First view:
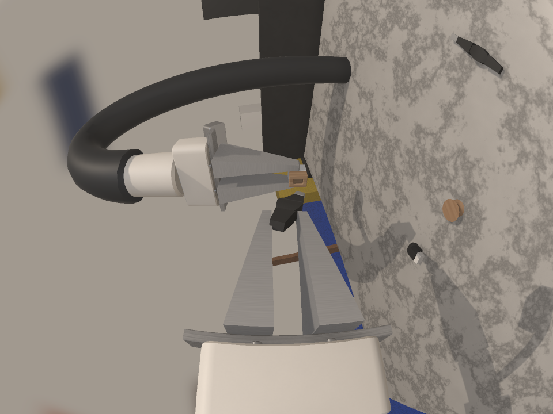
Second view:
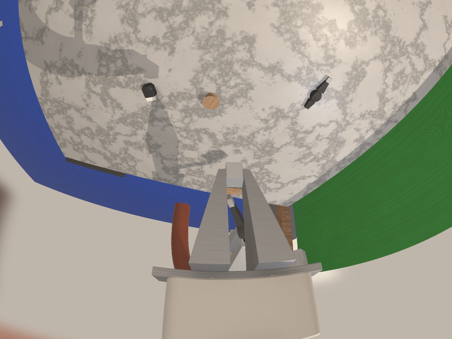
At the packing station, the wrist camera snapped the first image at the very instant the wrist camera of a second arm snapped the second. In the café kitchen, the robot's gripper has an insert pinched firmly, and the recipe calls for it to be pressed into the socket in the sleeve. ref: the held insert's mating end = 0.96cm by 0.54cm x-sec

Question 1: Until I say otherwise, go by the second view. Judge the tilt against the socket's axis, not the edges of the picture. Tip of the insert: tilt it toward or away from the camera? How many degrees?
Toward, 16°

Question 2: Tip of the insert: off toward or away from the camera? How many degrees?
Away, 16°

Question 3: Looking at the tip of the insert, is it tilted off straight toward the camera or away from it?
Away

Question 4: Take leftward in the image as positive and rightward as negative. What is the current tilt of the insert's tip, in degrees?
25°

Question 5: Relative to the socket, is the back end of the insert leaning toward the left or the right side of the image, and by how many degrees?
Toward the right side, 25 degrees

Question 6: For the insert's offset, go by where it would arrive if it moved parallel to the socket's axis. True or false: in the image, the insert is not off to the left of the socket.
False

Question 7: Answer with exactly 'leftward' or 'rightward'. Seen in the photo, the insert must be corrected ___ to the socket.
rightward

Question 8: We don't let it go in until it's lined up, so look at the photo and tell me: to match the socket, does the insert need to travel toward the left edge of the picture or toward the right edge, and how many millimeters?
Toward the right edge, 3.1 mm
